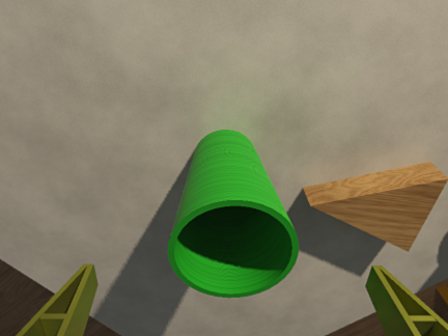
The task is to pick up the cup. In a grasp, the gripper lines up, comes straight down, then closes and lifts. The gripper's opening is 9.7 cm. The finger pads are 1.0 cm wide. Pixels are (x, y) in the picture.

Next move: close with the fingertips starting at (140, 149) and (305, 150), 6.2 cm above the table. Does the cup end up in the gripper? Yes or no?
No
